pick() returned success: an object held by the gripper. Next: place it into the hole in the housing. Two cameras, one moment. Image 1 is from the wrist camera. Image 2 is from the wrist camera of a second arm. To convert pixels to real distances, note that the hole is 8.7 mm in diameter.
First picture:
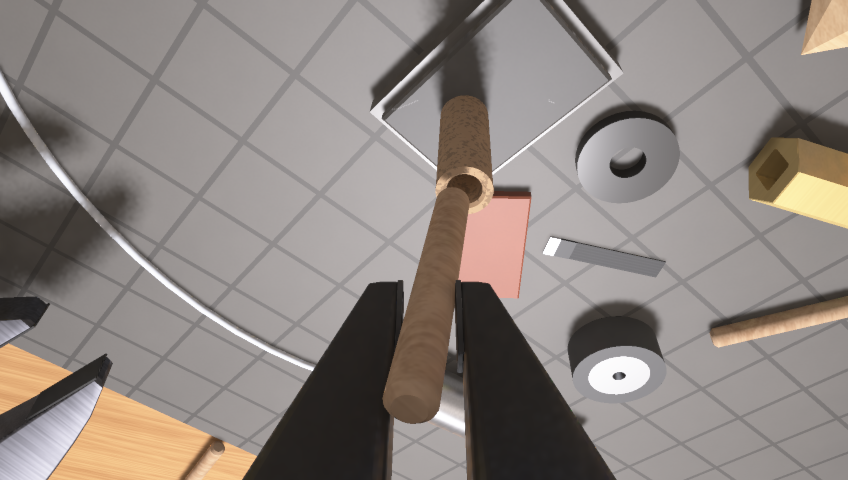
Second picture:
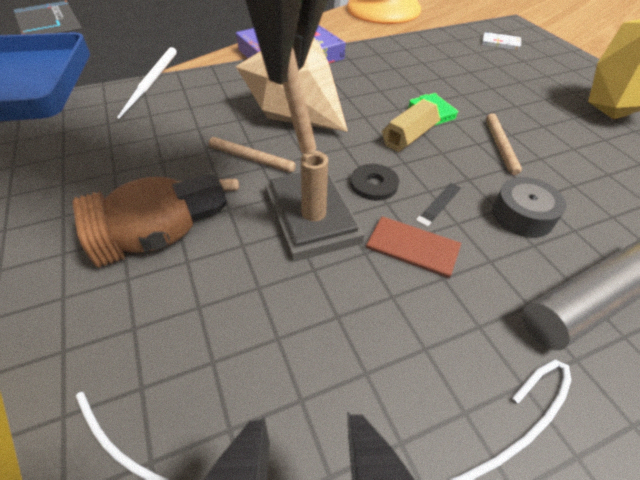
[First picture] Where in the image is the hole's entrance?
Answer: (464, 191)
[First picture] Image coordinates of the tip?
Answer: (453, 200)
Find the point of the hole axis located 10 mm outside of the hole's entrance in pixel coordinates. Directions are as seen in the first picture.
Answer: (464, 216)
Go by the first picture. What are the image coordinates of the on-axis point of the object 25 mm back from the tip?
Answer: (441, 254)
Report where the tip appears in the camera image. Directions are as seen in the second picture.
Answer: (308, 151)
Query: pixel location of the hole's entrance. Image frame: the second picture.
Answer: (314, 159)
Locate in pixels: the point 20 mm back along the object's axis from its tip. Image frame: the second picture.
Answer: (299, 114)
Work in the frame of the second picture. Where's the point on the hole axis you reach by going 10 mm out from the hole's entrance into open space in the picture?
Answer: (314, 142)
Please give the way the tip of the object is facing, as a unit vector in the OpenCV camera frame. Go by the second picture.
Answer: [0.19, 0.65, 0.73]
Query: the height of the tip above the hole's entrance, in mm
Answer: 6.2
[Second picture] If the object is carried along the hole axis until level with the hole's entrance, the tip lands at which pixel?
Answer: (308, 161)
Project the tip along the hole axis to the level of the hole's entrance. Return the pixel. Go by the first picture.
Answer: (453, 185)
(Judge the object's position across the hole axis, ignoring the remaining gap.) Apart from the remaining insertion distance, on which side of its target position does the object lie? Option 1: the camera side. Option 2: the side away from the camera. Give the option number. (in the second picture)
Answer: 1
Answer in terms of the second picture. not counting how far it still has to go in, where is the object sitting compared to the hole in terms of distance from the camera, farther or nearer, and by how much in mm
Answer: nearer, 1.6 mm
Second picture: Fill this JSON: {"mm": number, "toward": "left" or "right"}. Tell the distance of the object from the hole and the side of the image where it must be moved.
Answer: {"mm": 2.6, "toward": "right"}
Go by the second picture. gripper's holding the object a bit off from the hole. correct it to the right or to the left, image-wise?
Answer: to the right
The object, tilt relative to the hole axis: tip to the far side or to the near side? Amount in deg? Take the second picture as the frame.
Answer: 1° to the near side
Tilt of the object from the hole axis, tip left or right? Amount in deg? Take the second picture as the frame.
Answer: 12° right
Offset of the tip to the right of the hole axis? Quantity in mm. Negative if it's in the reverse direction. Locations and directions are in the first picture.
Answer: -2.6
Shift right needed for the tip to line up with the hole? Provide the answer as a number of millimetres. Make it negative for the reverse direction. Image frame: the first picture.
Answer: 2.6
